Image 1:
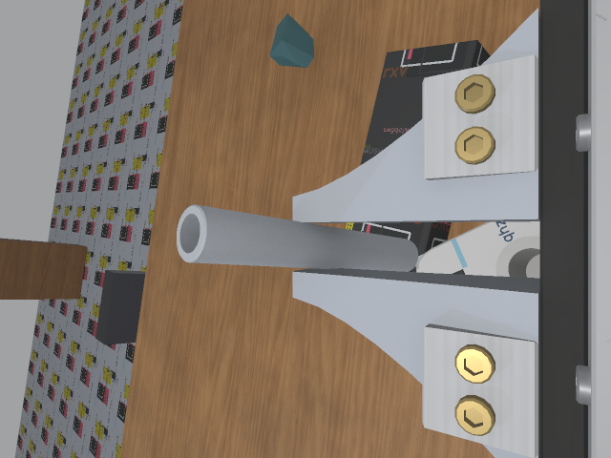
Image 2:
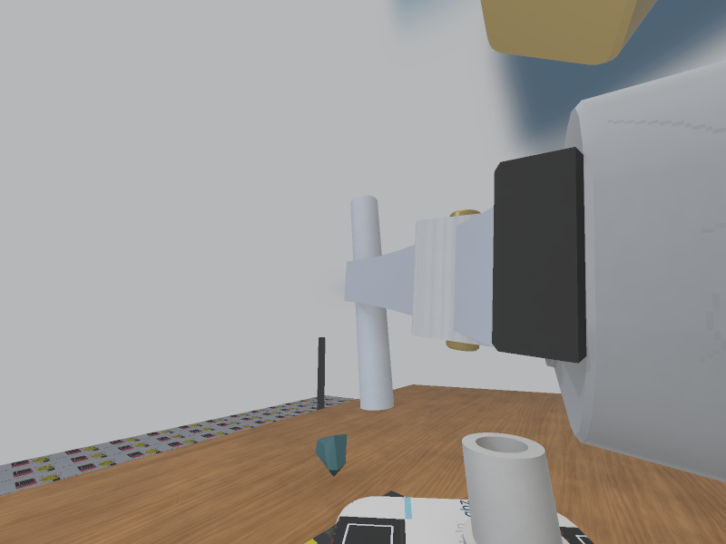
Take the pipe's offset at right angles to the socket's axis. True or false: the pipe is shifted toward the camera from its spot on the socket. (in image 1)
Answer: False
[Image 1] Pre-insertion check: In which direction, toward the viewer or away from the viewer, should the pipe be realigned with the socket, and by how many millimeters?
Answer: Toward the viewer, 34 mm
